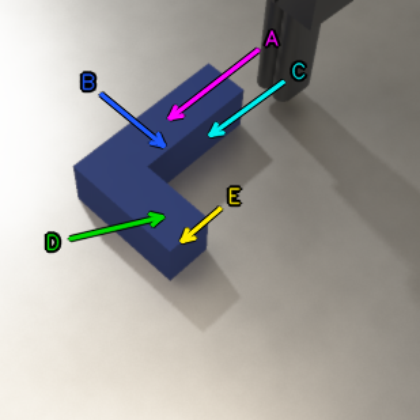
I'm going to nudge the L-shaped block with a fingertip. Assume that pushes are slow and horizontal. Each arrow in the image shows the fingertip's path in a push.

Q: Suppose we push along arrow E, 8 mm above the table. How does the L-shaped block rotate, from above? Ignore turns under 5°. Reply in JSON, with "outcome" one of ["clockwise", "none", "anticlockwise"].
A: {"outcome": "clockwise"}
